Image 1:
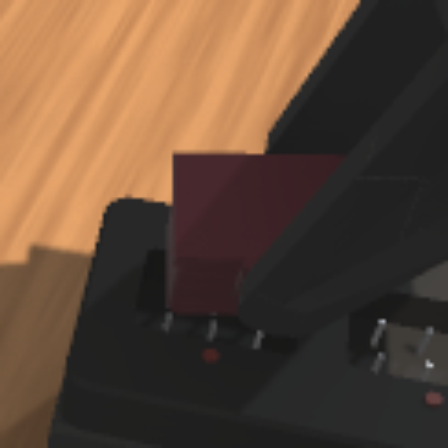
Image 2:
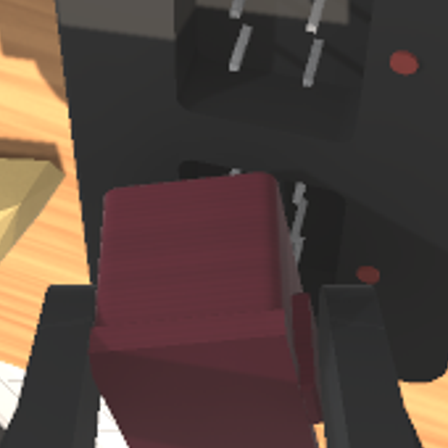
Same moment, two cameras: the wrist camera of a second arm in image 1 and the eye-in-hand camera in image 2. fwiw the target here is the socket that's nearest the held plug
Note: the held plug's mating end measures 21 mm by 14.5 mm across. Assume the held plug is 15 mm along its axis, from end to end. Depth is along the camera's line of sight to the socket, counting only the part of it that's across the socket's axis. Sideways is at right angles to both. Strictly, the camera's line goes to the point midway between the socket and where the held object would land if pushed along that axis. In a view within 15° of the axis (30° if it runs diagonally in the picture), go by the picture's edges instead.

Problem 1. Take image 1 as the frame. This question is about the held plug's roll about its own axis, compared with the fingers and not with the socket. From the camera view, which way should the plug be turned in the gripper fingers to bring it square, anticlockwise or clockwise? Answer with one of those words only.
clockwise
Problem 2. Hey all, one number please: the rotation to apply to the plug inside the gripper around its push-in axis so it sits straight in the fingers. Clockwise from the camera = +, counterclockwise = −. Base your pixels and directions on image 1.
10°
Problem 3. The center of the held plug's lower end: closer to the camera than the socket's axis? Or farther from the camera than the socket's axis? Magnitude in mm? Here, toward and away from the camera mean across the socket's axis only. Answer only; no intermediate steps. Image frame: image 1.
4 mm farther
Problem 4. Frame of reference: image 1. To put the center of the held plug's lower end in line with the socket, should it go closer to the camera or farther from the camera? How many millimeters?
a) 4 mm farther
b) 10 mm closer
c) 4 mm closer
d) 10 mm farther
c
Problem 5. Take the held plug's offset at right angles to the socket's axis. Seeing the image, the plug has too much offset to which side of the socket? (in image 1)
The right
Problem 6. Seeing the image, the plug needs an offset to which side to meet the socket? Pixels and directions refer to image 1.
The left
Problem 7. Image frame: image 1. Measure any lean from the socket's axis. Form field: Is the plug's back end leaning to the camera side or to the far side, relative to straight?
The back end leans 15° to the camera side.
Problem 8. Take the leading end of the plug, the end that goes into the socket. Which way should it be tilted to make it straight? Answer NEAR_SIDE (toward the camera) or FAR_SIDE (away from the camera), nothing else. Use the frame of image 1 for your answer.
NEAR_SIDE
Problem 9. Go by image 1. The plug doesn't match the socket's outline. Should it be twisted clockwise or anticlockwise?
clockwise
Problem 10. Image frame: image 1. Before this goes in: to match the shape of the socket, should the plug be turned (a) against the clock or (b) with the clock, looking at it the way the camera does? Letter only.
b
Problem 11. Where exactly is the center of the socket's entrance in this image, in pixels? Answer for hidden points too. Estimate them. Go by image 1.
(219, 299)
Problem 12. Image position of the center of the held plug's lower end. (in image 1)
(247, 267)
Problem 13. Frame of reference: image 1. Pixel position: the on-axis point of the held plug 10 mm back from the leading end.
(261, 228)
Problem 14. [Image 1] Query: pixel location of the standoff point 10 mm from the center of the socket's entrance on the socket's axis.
(234, 246)
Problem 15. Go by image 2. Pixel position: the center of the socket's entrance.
(257, 247)
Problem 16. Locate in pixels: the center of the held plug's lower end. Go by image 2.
(209, 249)
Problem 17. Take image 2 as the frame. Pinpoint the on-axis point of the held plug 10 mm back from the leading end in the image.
(209, 354)
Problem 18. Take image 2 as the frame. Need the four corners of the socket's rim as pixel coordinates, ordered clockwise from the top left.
(178, 156), (347, 193), (329, 328), (181, 293)
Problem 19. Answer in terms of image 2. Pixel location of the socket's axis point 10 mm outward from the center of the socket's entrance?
(230, 344)
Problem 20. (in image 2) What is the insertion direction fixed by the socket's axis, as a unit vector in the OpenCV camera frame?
[0.26, -0.65, 0.72]
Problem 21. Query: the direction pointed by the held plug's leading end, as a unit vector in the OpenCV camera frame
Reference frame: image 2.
[0.00, -0.68, 0.73]
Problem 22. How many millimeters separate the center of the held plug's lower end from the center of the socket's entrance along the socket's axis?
3 mm
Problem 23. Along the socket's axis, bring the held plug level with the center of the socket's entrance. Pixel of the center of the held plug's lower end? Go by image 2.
(219, 220)
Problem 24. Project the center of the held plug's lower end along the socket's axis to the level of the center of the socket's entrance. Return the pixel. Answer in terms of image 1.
(242, 283)
